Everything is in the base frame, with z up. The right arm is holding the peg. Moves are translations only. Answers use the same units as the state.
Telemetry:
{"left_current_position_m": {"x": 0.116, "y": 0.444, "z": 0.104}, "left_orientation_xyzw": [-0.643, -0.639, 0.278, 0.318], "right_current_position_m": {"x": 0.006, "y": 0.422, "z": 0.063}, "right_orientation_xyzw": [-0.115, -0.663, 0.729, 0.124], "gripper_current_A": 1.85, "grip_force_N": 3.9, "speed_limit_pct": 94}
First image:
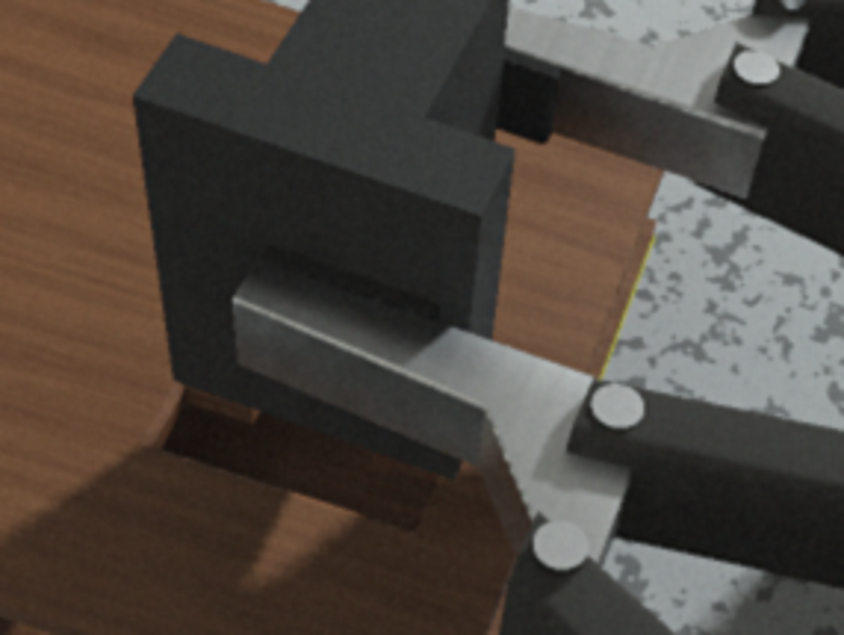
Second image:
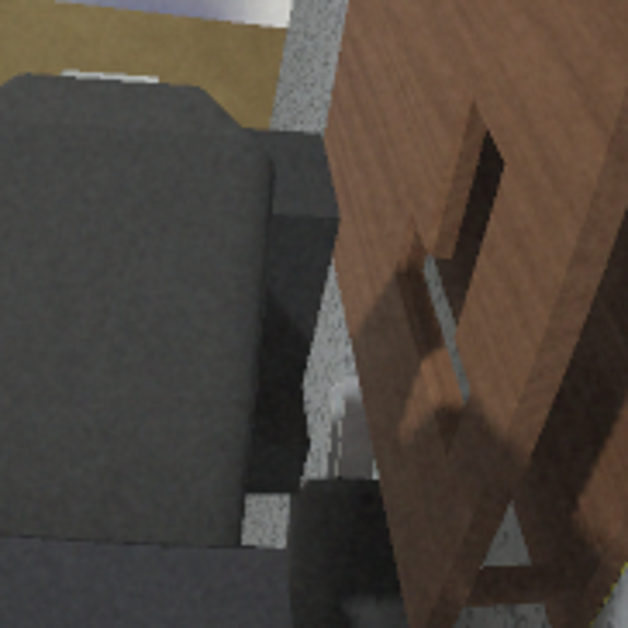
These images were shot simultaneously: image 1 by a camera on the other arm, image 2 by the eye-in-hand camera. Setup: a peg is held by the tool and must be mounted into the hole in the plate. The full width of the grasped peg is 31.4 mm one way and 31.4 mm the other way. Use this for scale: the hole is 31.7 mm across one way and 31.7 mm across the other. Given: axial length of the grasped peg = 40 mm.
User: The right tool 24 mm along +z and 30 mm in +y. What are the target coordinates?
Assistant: {"x": 0.006, "y": 0.452, "z": 0.087}
